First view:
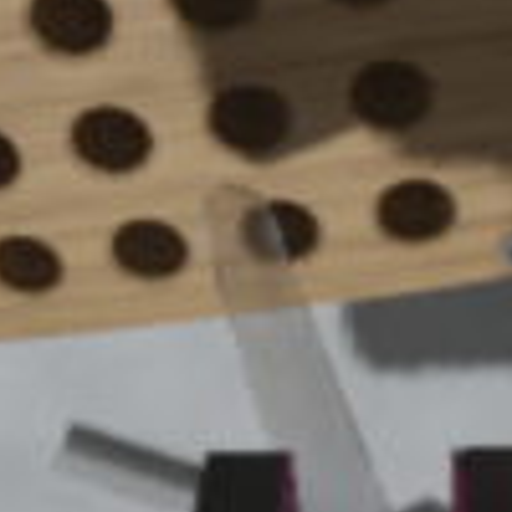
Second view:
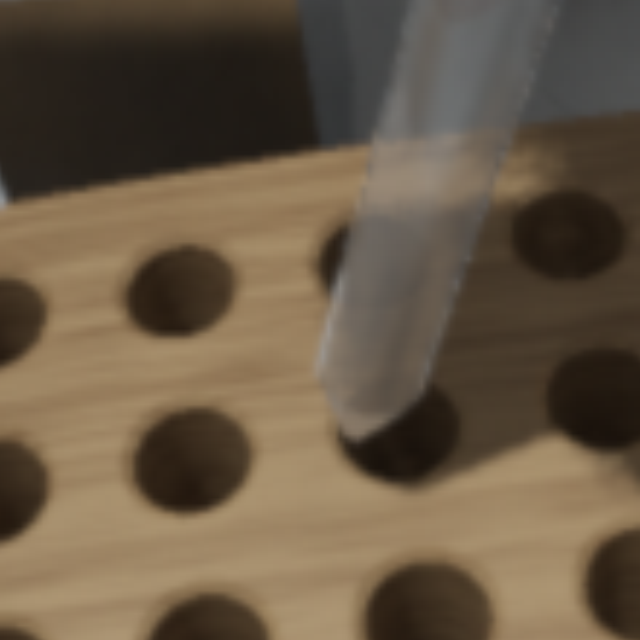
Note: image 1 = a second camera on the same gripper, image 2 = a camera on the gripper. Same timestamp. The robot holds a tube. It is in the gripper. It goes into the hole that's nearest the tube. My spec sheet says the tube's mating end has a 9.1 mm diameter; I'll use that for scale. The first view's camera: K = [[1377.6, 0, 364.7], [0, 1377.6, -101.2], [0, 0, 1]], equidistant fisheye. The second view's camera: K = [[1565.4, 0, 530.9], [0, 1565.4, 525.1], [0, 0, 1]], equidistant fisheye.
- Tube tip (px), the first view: (224, 188)
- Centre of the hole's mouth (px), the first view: (248, 123)
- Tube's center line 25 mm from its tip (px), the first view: (259, 289)
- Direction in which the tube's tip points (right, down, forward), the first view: [-0.26, -0.29, 0.92]
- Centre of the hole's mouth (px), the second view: (398, 423)
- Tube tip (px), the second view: (354, 428)
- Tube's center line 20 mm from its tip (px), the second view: (398, 281)
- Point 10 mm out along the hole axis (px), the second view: (389, 365)
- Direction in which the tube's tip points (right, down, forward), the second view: [-0.26, 0.52, 0.82]
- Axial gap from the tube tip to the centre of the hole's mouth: 8.0 mm
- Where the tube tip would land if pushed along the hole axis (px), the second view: (363, 471)
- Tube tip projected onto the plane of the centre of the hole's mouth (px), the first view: (229, 154)
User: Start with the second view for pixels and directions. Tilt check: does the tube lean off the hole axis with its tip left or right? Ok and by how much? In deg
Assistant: 16° left
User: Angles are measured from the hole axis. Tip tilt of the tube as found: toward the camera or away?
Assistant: As found, the tip is tilted 3° toward the camera.
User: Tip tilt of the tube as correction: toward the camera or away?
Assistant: As correction, the tip should be tilted 3° away from the camera.
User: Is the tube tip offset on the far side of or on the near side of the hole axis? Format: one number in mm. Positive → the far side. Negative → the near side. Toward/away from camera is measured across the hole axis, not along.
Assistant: -4.5
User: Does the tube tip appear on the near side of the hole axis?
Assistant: Yes
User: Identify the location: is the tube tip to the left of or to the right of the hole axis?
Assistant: Left
